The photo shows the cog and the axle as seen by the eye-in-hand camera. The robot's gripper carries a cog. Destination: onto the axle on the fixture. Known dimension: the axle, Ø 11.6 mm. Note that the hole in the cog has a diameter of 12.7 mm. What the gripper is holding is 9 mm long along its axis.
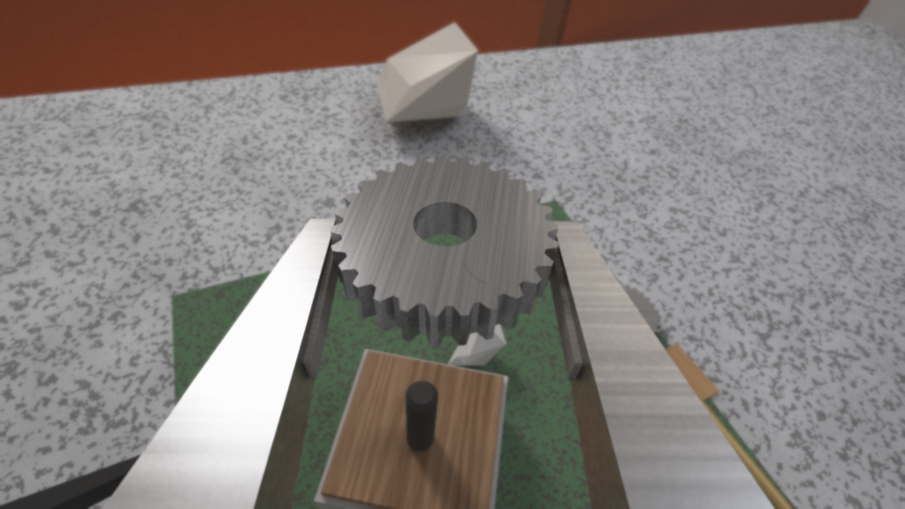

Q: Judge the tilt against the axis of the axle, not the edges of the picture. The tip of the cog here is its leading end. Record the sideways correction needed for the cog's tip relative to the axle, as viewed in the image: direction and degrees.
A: Left, 2°
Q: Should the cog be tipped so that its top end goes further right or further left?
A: right
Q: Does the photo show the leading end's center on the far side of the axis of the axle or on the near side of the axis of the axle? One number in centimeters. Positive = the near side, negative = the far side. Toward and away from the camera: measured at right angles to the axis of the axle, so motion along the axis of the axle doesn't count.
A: +0.4
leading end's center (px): (444, 255)
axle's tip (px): (422, 393)
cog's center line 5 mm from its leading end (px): (444, 238)
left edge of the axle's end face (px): (411, 393)
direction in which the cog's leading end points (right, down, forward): [-0.02, 0.68, 0.74]
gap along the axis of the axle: 8.0 cm
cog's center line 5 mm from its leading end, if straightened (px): (445, 239)
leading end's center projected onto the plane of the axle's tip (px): (432, 406)
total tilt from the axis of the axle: 3 degrees
